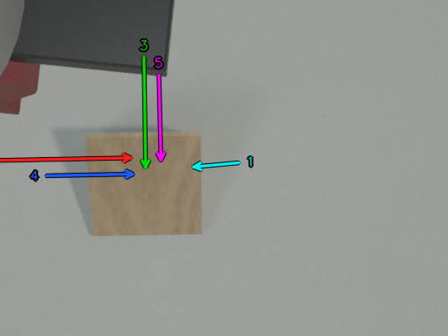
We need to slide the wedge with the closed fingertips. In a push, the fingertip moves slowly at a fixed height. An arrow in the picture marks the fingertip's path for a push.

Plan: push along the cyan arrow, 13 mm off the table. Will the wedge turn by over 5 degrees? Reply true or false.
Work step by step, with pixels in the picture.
The push goes from [238, 162] to [193, 166].
In the picture, it goes mostly left.
The center of mass is at [145, 172].
The push's line passes through the center of mass.
Pushing left, through the center of mass, slides it with almost no turn.
Answer: false
